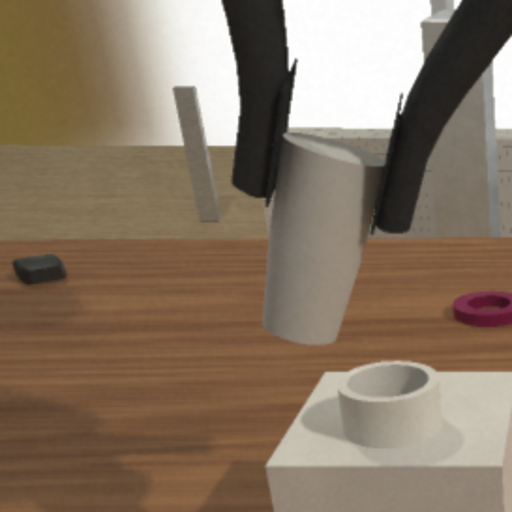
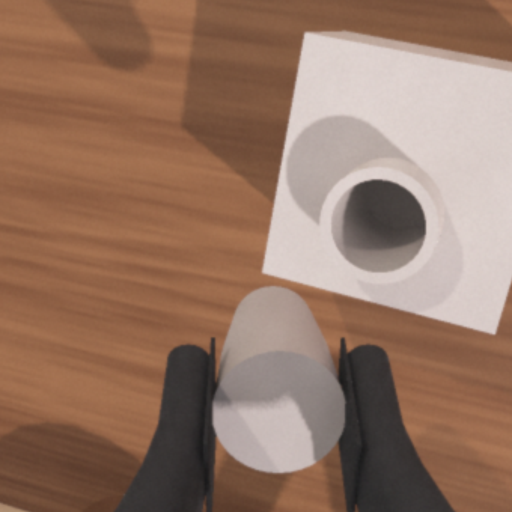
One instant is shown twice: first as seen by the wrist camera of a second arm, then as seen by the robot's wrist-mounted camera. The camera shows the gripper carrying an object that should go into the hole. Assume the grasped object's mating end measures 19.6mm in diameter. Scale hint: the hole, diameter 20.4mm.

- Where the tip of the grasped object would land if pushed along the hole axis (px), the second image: [299, 292]

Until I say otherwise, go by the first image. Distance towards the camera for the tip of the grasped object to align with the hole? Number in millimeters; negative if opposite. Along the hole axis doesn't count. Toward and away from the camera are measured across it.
-14.6

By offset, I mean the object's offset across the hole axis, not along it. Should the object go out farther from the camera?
Yes
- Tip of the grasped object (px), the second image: [272, 324]
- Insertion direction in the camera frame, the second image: [0.31, -0.31, 0.90]
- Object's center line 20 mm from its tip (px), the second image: [275, 361]
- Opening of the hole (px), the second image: [377, 226]
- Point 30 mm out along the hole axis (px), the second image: [349, 264]

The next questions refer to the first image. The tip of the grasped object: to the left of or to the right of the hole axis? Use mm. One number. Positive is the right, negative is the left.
-18.6

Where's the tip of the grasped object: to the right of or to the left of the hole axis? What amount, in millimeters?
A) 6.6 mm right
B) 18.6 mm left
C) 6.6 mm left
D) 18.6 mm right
B
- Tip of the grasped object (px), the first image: [300, 329]
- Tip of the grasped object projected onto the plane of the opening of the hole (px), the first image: [313, 413]
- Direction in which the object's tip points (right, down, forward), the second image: [0.00, -0.31, 0.95]
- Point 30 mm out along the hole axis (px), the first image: [375, 266]

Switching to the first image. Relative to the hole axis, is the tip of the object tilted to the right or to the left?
Left
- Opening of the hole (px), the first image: [388, 380]
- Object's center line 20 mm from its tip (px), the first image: [316, 245]
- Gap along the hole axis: 21.0 mm
